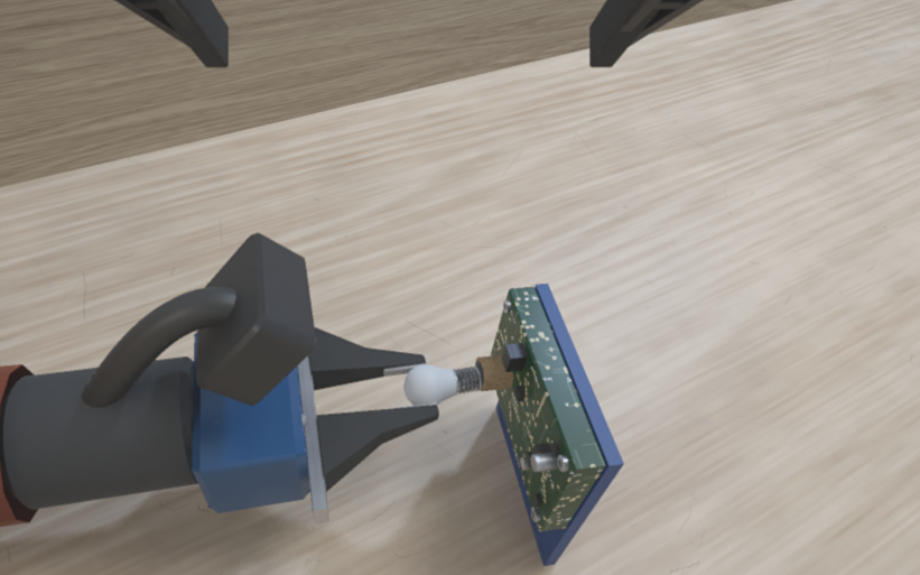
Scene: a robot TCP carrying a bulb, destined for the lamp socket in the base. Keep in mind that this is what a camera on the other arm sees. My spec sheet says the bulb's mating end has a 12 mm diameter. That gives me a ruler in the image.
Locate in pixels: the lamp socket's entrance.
(479, 374)
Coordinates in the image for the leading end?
(477, 378)
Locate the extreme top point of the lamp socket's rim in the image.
(478, 360)
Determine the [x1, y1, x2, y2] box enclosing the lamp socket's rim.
[475, 360, 483, 388]
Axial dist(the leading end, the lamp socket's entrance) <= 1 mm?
yes
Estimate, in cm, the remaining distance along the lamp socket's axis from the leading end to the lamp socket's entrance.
0.0 cm
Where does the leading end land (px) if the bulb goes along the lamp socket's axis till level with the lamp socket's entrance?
(478, 378)
